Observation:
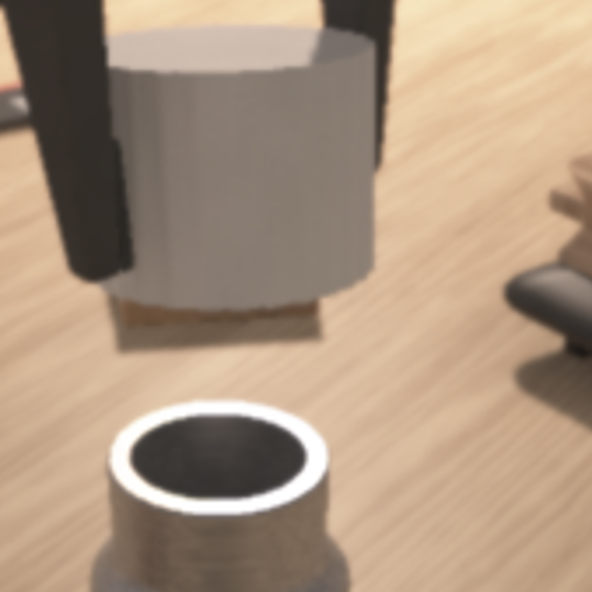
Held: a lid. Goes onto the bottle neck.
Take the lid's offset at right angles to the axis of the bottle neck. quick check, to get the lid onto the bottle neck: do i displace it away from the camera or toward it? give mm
toward the camera, 3 mm
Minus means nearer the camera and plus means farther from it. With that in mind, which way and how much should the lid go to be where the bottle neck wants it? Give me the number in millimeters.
-3 mm
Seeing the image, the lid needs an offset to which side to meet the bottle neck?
The left
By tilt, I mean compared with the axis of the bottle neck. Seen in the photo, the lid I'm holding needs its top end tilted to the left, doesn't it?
No
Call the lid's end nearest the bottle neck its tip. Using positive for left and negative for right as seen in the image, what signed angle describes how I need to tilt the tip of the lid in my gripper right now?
2°
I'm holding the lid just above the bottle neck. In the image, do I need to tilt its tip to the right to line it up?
No
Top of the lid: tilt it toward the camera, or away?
Toward
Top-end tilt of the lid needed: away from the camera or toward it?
The top end needs tilting 8° toward the camera.
